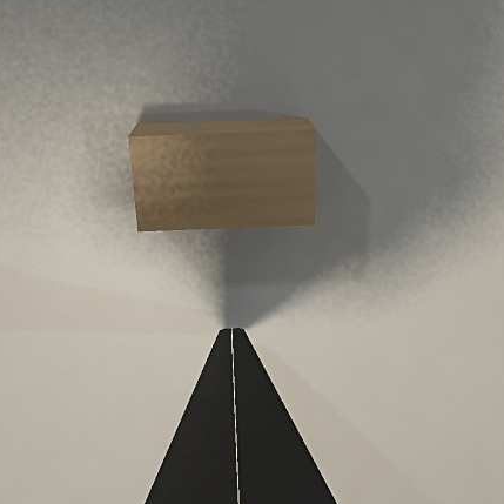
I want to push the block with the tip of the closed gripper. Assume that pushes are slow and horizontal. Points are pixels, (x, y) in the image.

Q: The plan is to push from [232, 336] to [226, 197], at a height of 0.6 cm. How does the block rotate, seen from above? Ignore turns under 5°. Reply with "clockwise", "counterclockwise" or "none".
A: none
